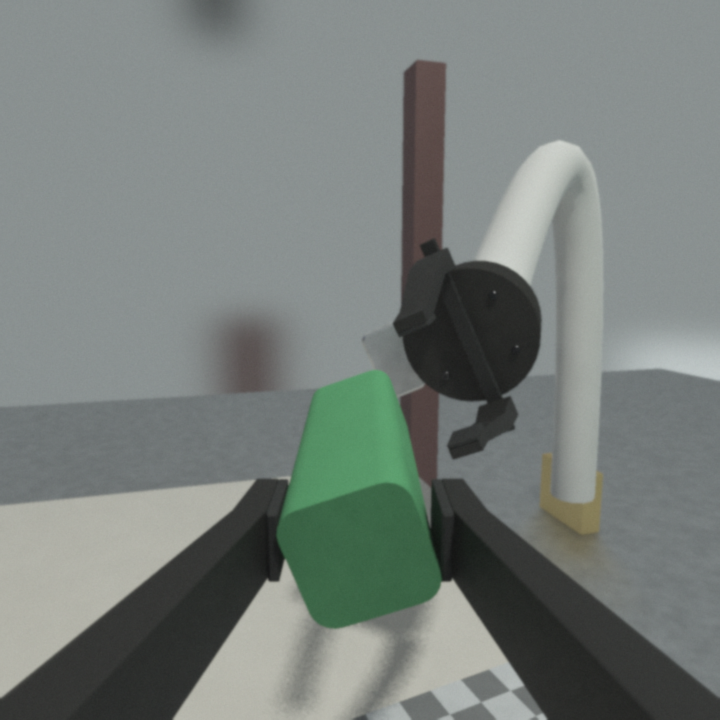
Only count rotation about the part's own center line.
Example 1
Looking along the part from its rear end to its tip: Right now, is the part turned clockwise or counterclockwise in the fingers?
counterclockwise
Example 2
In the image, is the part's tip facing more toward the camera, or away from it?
away
